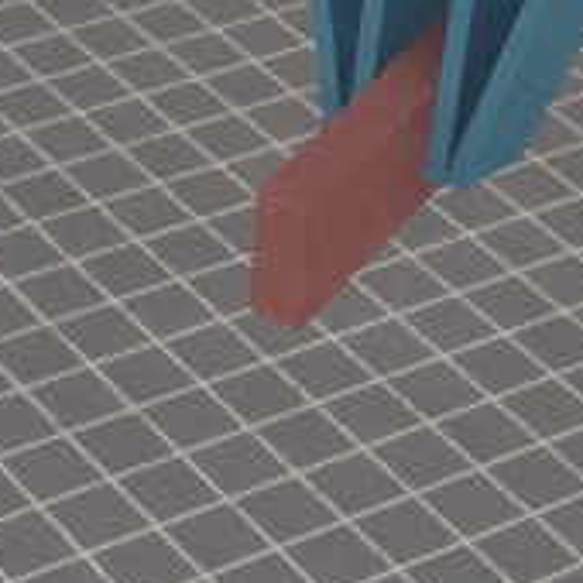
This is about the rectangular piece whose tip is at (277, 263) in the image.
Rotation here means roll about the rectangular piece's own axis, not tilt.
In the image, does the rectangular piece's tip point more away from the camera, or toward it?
toward
